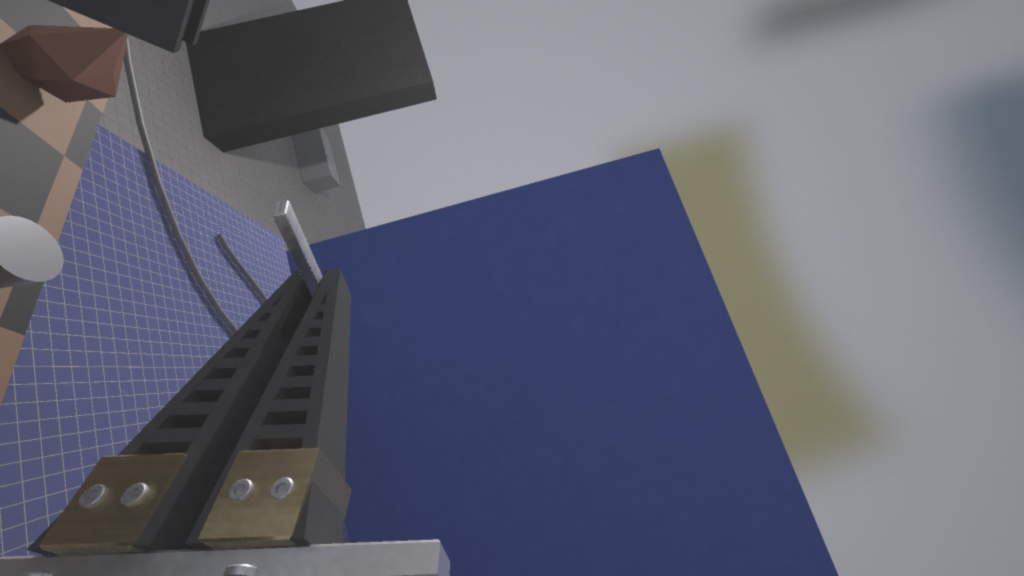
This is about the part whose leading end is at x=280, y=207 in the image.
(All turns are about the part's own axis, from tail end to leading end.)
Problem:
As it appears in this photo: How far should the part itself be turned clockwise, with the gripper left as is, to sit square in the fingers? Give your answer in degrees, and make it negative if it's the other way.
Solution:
+14
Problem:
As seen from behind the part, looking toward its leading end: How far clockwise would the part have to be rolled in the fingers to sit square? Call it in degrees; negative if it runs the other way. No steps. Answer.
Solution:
-14
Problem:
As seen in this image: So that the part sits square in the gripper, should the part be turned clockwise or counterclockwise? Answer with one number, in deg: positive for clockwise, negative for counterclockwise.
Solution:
+14
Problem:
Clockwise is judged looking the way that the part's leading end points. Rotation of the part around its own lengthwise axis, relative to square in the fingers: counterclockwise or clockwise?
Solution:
clockwise
